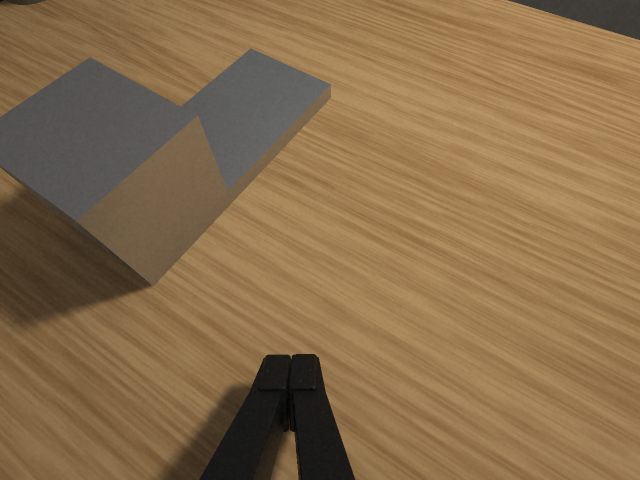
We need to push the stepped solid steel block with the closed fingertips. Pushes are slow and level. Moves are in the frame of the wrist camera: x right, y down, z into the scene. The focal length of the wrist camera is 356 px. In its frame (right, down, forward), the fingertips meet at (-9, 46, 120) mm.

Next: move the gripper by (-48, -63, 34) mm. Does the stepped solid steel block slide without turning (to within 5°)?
Yes.
